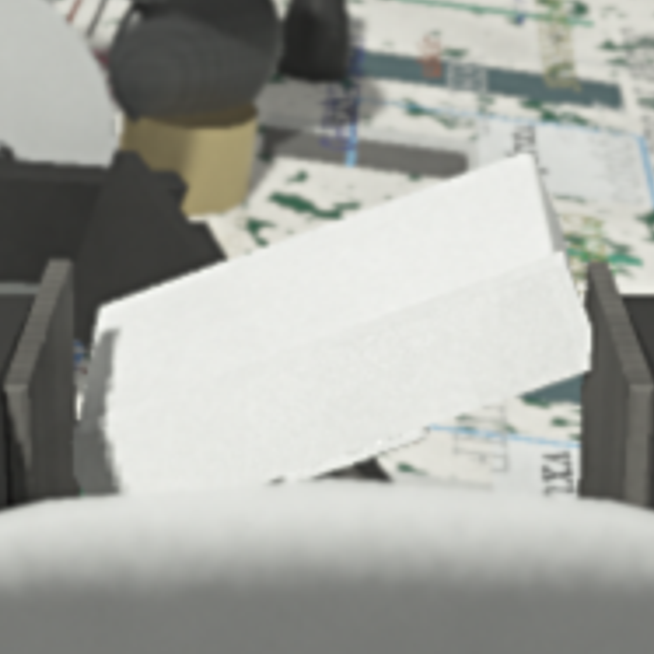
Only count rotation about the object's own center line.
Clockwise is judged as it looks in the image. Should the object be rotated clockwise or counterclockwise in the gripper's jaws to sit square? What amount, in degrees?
22° clockwise
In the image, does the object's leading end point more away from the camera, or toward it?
away
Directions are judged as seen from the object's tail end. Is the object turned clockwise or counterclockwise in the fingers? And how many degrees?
22° counterclockwise
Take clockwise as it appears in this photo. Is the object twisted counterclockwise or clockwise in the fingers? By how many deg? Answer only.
22° counterclockwise
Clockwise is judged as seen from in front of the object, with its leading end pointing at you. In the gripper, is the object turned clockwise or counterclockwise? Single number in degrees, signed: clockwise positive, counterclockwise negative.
+22
